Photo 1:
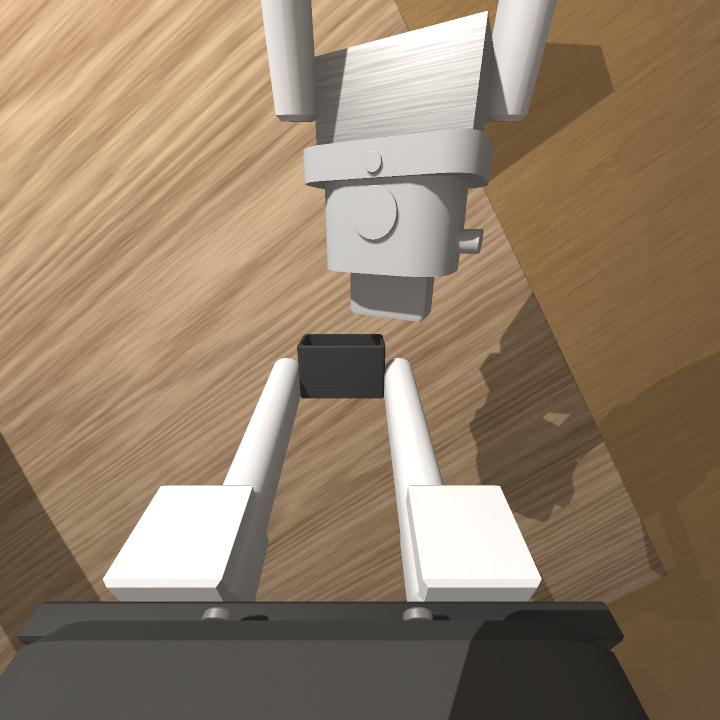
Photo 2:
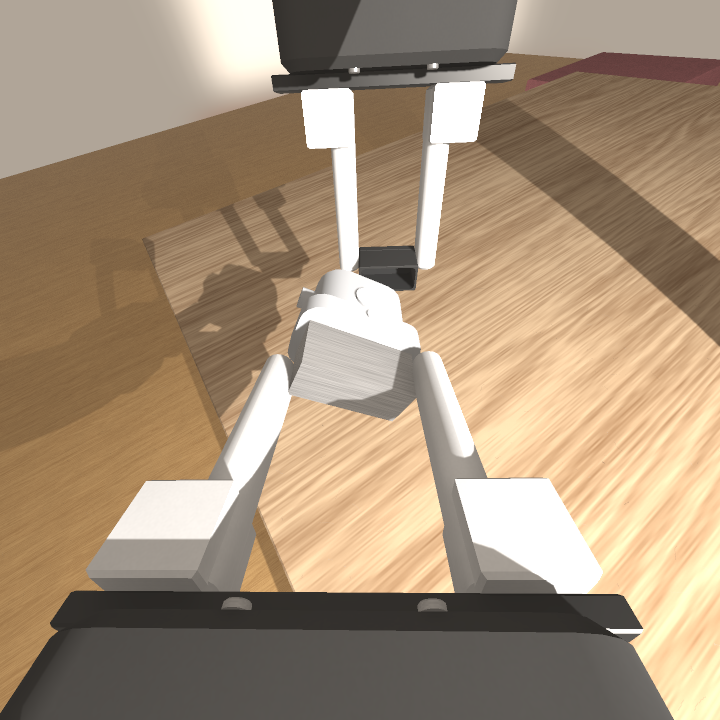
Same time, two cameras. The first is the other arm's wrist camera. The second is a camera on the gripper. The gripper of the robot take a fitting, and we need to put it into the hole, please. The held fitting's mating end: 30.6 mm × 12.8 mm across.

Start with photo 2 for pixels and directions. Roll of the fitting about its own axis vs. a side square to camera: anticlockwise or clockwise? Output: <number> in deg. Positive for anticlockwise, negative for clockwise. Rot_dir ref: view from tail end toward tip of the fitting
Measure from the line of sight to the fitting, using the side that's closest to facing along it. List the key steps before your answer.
Across its tip, its midline runs from (332, 278) to (377, 295)
Square to the camera, that would run from (331, 286) to (380, 288)
So it's rolled about 22° clockwise
Answer: -22
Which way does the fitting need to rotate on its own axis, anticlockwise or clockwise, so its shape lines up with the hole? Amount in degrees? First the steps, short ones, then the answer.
Across its tip, its midline runs from (332, 278) to (377, 295)
Matched to the hole, that would run from (331, 287) to (380, 286)
So it's rolled about 26° clockwise
Answer: anticlockwise, 26°
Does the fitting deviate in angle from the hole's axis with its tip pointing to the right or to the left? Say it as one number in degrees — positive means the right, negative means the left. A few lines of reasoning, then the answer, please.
Tip at (355, 287)
50 mm back along its center line: (353, 346)
If it were straight, that would be at (354, 349)
The difference has a component of 0.3 px to the left
At about 2.06 px/mm, that's 0.3 / 2.06 = 0.1 mm
Its tail end leans asin(0.1 / 50) = 0° that way
Answer: 0
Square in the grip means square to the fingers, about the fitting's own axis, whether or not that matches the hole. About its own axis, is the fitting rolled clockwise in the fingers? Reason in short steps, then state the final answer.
Across its tip, its midline runs from (332, 278) to (377, 295)
Square in the fingers, that would run from (331, 287) to (380, 286)
So it's rolled about 26° clockwise
Answer: yes
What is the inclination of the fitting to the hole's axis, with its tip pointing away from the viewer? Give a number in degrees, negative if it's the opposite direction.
+3
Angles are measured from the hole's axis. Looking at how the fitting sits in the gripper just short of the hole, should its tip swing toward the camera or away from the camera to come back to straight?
Its tip should swing 3° toward the camera.
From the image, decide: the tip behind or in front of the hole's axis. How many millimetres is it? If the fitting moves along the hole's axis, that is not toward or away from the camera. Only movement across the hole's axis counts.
in front, 4.4 mm
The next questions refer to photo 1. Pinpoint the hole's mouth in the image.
(342, 339)
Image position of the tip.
(390, 313)
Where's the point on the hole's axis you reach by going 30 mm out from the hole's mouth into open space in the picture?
(340, 267)
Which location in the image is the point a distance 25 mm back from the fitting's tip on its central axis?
(393, 248)
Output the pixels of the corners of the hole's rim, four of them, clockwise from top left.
(306, 334), (379, 334), (382, 345), (300, 345)
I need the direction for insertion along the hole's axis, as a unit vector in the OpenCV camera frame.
[0.00, 0.93, 0.36]
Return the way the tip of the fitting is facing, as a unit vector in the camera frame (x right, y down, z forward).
[0.00, 0.91, 0.40]
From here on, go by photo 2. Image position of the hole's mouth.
(387, 279)
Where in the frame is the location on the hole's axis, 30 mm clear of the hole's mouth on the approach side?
(390, 311)
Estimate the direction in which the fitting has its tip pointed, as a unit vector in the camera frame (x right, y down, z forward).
[0.01, -0.74, 0.68]
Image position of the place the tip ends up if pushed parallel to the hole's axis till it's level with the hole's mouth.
(356, 275)
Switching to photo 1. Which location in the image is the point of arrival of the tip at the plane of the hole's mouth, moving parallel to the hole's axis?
(389, 342)
